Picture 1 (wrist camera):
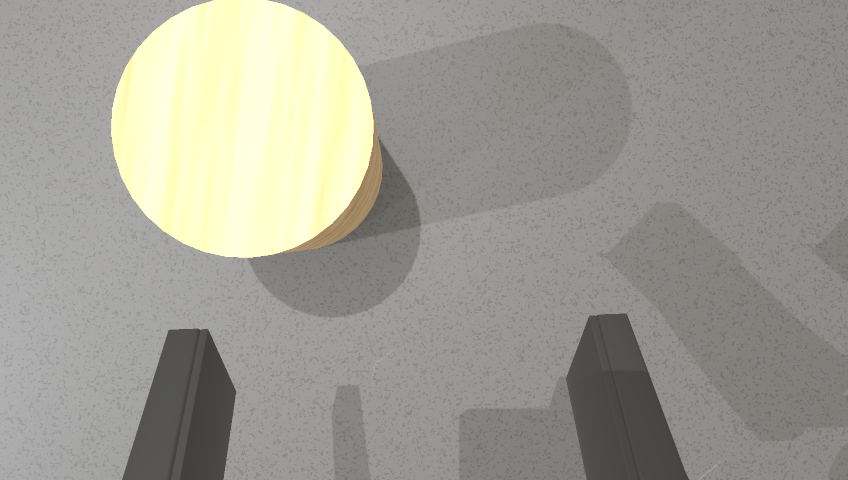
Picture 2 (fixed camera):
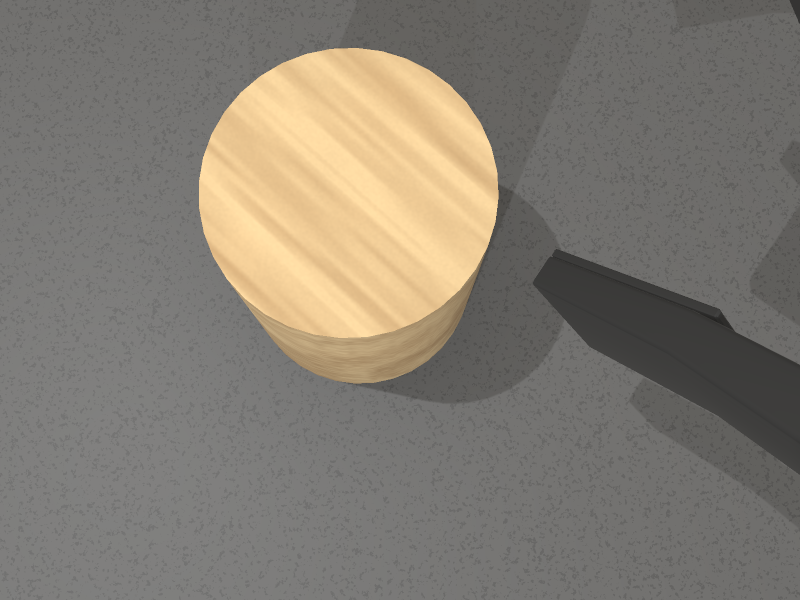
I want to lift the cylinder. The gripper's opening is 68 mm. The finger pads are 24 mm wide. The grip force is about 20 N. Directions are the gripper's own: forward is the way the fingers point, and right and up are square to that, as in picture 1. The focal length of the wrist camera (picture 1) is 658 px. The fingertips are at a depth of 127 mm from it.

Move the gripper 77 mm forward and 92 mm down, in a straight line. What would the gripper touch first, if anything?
The table

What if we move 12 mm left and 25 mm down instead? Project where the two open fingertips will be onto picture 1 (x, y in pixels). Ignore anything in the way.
[193, 419] and [501, 406]
